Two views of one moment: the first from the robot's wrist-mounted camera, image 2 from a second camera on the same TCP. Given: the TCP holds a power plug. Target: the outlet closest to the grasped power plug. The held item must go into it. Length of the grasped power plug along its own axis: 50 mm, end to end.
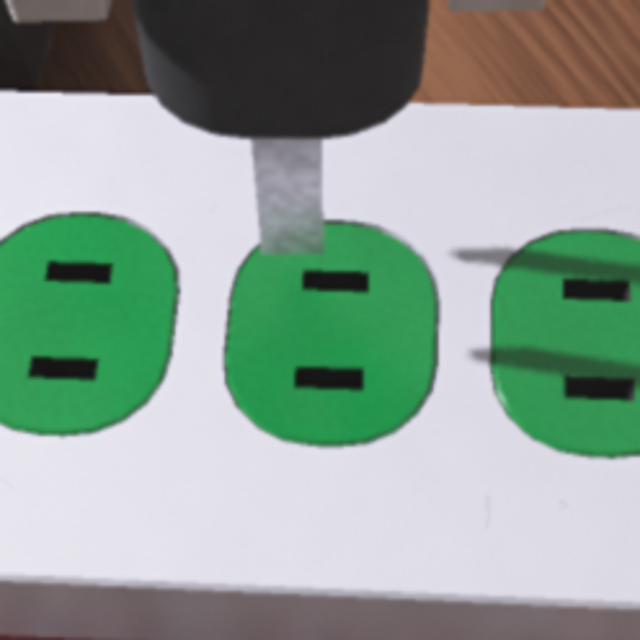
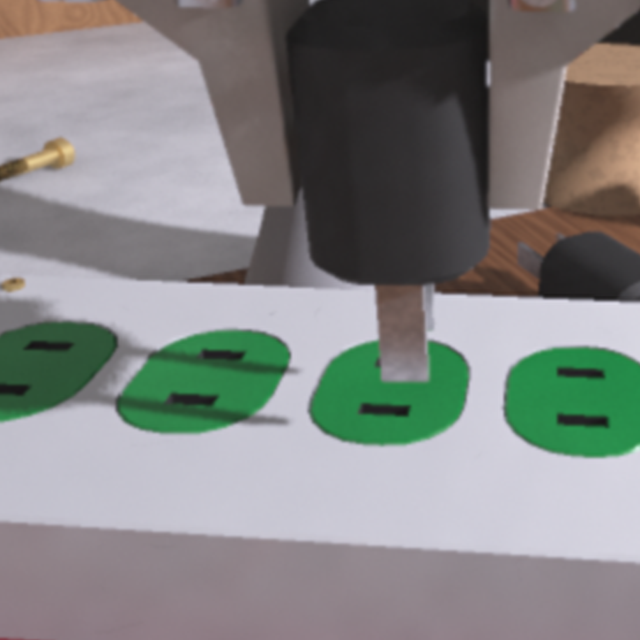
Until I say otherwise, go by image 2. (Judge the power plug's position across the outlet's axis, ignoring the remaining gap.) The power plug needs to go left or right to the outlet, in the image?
Left
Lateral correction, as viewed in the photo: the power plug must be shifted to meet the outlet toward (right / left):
Left
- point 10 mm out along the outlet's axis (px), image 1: [329, 270]
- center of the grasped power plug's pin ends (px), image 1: [292, 202]
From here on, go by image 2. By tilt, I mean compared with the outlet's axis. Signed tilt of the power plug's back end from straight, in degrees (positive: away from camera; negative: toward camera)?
-3°
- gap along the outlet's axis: 10.8 mm
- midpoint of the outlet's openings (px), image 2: [391, 385]
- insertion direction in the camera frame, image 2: [-0.01, 0.94, 0.35]
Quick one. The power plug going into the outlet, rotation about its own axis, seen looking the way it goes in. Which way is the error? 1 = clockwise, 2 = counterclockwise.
2
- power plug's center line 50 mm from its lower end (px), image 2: [388, 7]
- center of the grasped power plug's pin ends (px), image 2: [409, 353]
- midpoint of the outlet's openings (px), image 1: [332, 328]
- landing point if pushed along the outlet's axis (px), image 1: [298, 270]
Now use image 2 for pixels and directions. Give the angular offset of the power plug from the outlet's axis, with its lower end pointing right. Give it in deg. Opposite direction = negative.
2
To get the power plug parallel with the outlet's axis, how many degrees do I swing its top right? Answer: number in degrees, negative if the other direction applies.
2
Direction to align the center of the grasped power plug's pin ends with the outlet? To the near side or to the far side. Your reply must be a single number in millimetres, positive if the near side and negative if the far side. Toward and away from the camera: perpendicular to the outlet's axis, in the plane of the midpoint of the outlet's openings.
-8.3
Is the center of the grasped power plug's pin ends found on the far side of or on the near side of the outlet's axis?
near side
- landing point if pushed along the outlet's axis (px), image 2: [411, 416]
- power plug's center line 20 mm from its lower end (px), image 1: [284, 22]
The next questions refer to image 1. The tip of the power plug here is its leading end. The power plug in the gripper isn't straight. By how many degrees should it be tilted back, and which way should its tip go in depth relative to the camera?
3°, tip away from the camera
